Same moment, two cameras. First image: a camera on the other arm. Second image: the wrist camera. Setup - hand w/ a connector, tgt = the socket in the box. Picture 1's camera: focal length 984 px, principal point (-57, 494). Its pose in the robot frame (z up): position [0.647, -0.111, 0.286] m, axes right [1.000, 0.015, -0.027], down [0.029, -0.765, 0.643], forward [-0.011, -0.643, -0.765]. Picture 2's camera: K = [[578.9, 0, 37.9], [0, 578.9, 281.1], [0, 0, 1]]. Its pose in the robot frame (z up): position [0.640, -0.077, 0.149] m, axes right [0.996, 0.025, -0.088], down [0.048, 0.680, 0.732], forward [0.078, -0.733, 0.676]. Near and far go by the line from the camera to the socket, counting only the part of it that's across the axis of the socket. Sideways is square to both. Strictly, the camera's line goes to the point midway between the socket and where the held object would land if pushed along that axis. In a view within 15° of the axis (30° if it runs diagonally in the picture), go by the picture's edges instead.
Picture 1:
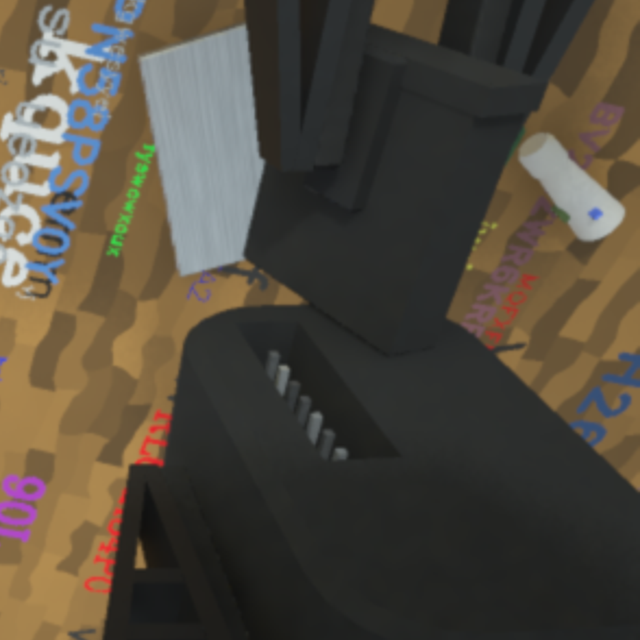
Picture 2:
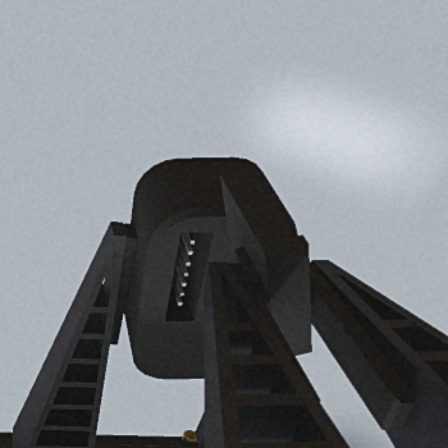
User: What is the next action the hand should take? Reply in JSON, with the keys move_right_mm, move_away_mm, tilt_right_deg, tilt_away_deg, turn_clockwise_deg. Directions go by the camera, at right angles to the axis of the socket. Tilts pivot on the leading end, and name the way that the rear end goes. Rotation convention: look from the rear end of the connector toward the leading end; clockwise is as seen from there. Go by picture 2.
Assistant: {"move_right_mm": -12.3, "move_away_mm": 8.8, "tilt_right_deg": -1, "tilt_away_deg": -1, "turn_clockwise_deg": 18}
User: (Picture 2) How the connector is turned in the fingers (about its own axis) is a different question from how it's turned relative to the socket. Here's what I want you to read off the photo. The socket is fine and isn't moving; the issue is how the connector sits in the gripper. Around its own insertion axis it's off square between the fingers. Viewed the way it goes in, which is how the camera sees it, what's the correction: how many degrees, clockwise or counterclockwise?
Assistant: 18 degrees clockwise
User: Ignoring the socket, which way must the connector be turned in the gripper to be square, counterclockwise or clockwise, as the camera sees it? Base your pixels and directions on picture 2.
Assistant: It must be turned clockwise in the gripper.
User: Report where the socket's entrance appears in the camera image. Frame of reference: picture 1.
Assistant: (309, 382)
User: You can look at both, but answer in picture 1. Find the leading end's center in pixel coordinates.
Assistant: (330, 300)
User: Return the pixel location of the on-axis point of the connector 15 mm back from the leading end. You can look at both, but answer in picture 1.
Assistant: (381, 135)
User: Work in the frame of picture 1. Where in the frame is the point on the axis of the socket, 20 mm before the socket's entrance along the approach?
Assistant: (376, 130)
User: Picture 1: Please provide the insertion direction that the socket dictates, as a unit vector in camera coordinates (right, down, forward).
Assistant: [0.00, 0.80, 0.61]
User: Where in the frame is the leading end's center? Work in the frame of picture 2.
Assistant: (241, 219)
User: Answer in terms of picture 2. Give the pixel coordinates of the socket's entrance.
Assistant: (187, 279)
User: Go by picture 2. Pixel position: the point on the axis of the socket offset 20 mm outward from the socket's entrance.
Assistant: (215, 360)
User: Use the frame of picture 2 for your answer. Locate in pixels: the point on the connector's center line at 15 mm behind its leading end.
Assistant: (273, 276)
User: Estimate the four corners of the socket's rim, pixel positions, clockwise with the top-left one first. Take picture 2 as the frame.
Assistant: (180, 232), (214, 232), (194, 320), (164, 321)
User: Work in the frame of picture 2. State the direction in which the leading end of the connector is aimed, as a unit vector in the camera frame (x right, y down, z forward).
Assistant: [-0.05, -0.65, 0.76]
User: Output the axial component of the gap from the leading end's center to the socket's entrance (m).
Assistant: 0.0004 m
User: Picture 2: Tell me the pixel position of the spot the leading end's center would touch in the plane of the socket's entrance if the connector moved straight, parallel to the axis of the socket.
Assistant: (240, 218)
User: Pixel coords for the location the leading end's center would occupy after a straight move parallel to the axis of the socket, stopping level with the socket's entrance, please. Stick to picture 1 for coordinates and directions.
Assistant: (329, 305)
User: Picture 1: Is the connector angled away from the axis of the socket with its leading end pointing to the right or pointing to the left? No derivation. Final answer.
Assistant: left
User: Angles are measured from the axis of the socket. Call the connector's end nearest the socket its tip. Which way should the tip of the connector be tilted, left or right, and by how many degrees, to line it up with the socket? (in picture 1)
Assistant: Right, 2 degrees
